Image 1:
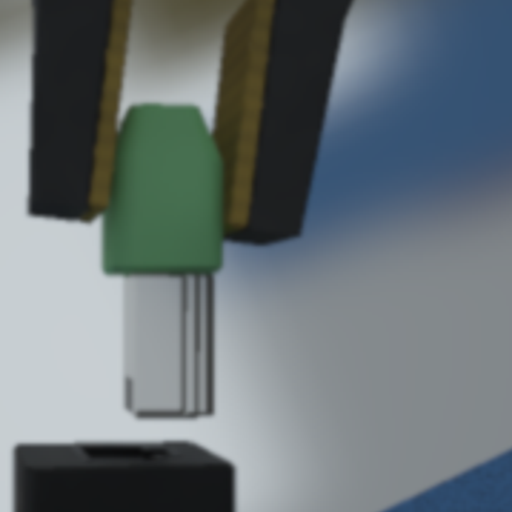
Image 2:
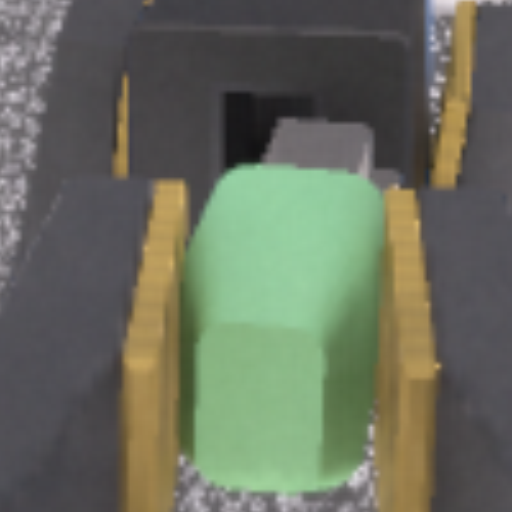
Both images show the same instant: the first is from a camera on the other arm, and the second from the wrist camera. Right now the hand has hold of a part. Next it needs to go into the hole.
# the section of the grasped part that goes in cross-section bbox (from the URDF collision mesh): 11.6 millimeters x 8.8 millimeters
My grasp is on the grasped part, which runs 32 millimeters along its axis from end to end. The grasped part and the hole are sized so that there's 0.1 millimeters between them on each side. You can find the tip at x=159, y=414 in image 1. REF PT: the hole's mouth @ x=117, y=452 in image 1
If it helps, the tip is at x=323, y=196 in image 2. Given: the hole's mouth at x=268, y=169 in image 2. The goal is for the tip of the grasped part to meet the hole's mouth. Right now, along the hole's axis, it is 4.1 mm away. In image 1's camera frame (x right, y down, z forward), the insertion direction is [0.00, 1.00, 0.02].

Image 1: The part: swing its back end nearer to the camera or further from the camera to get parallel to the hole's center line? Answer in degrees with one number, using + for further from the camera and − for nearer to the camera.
0.0
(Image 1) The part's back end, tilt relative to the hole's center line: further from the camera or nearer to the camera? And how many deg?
0.0°
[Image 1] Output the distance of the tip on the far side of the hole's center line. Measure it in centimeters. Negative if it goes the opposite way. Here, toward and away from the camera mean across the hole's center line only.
0.04
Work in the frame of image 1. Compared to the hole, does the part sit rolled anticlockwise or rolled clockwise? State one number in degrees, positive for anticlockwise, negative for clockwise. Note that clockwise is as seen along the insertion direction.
-2.2
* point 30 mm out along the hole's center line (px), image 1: x=117, y=171
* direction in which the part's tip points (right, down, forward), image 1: [0.00, 1.00, 0.02]
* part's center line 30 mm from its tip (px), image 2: x=264, y=389
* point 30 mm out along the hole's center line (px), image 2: x=198, y=350
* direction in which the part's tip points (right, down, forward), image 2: [0.11, -0.22, 0.97]
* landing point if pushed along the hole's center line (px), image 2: x=330, y=175
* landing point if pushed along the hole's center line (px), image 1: x=159, y=452
